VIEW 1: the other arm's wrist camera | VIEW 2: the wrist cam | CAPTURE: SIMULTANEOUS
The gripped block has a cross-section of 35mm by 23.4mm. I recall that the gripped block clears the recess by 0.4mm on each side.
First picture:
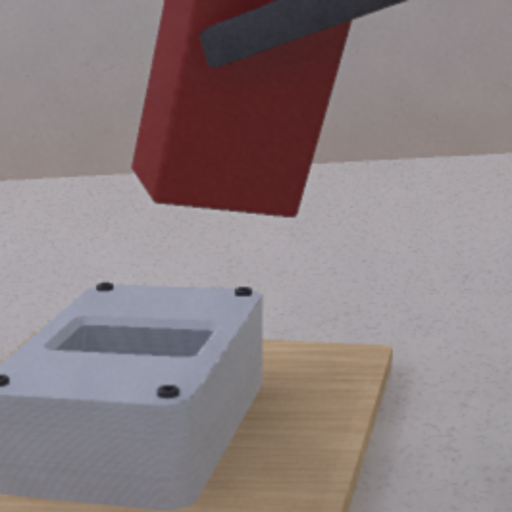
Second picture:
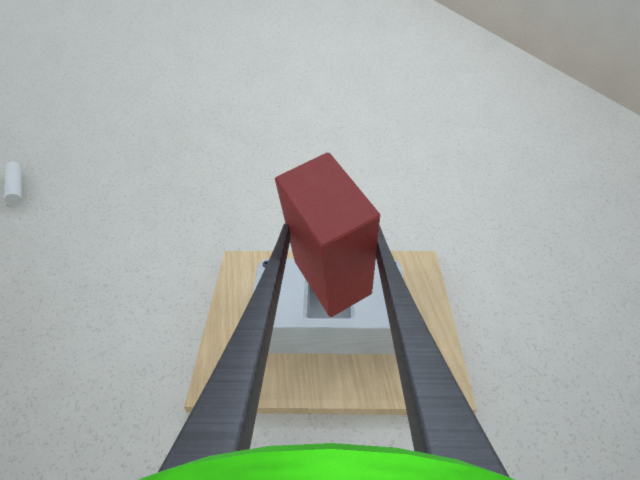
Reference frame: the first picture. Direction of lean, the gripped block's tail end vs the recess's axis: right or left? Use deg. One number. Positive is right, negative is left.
14

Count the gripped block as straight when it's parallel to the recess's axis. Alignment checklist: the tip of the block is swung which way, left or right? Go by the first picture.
left

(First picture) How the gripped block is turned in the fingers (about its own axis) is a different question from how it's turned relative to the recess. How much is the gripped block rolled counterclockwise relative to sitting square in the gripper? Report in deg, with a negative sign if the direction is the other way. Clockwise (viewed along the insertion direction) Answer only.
31

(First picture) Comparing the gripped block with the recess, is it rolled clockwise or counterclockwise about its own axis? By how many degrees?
Counterclockwise, 31 deg

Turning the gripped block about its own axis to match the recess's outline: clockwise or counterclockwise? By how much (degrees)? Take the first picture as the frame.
Clockwise, 31 deg

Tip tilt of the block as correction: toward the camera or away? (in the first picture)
As correction, the tip should be tilted 7° toward the camera.

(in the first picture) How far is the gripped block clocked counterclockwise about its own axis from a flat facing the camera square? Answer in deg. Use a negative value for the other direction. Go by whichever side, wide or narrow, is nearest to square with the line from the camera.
20

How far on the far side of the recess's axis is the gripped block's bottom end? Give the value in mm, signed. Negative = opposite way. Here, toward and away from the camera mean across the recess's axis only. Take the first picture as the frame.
-3.7

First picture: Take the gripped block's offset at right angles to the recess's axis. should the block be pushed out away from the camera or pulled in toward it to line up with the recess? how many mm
pushed out away from the camera, 3.7 mm

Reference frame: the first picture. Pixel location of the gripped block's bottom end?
(212, 193)

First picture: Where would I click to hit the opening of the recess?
(133, 334)

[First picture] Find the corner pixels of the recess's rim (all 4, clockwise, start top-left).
(49, 347), (82, 317), (214, 323), (190, 354)

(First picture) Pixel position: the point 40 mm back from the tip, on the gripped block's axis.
(254, 14)

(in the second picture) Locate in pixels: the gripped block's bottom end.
(332, 276)

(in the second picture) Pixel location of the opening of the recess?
(328, 290)

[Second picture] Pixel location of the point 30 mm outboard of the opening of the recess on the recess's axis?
(328, 253)

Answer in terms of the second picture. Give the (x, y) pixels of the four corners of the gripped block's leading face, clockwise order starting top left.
(295, 261), (334, 240), (371, 293), (330, 316)

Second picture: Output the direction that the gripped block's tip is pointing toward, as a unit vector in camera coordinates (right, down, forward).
[0.06, 0.52, 0.85]

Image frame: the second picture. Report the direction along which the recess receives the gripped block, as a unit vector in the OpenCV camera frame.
[0.02, 0.73, 0.69]

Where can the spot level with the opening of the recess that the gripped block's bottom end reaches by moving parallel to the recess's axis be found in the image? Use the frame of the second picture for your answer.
(332, 320)

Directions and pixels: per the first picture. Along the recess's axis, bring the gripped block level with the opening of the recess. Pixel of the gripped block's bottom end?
(214, 336)
